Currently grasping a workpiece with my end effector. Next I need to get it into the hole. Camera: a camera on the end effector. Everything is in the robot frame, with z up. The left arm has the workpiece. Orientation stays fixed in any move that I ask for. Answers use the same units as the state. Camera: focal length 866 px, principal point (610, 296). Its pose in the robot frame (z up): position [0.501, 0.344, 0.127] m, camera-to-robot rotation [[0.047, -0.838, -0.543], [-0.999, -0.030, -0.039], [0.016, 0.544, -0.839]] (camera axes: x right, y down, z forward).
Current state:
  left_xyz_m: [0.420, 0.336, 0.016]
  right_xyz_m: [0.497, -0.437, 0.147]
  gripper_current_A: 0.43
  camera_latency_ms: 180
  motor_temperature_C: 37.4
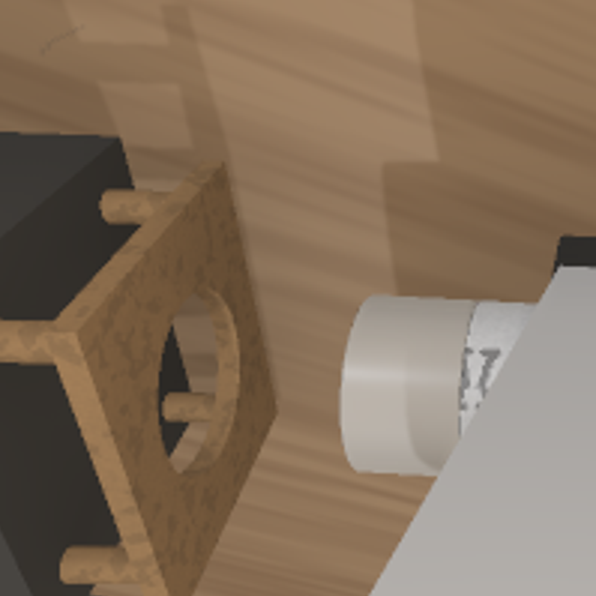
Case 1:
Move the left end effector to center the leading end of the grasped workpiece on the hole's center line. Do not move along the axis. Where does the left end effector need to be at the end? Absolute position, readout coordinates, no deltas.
[0.420, 0.336, 0.017]
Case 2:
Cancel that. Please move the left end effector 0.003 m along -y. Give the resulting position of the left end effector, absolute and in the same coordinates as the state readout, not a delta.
[0.420, 0.333, 0.016]
